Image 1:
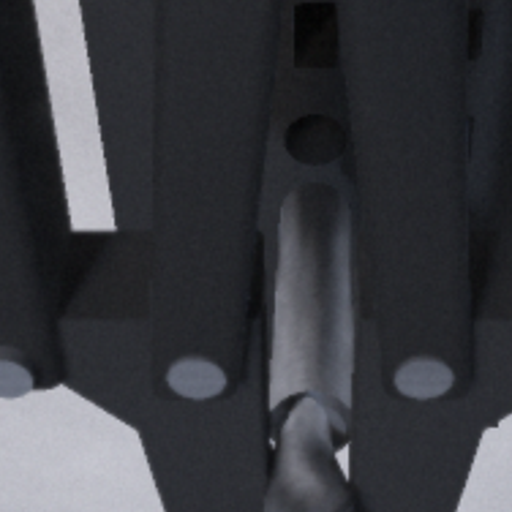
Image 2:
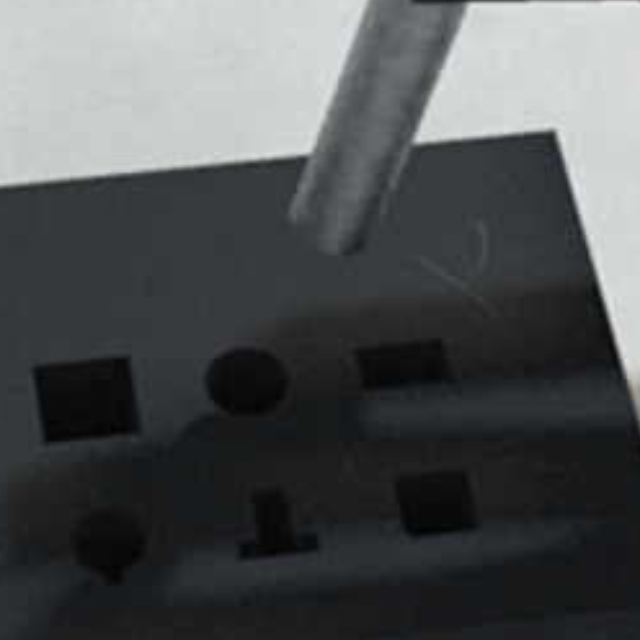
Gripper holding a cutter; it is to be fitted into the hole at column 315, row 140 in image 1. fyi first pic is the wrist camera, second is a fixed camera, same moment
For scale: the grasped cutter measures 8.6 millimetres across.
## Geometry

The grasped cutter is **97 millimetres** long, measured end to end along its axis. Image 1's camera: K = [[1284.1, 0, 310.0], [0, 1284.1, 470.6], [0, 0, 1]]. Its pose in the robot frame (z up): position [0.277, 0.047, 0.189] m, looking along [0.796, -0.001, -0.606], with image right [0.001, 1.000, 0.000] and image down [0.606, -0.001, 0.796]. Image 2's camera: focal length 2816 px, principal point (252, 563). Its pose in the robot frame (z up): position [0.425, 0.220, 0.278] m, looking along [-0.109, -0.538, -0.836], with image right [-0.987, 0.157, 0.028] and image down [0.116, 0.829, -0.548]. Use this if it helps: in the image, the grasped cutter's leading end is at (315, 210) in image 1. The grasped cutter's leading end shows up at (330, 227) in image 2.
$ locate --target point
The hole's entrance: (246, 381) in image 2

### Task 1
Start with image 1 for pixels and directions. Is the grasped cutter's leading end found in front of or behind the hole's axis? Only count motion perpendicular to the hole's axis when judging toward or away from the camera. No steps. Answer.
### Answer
In front

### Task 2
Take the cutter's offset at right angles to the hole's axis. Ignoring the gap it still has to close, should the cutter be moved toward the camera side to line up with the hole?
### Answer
No

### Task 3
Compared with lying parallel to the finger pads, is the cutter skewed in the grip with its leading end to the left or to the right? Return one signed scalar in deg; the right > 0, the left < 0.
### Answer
0.7
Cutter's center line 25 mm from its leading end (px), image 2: (402, 43)
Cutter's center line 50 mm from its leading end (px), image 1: (310, 472)

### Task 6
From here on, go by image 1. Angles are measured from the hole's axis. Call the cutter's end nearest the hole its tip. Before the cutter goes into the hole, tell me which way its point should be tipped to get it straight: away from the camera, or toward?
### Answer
Toward
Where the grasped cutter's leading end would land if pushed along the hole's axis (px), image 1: (314, 94)
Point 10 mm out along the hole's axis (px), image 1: (315, 187)
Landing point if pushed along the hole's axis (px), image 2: (319, 372)
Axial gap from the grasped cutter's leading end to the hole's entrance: 23.5 mm
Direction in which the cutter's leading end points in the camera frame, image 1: [0.01, -0.65, 0.76]
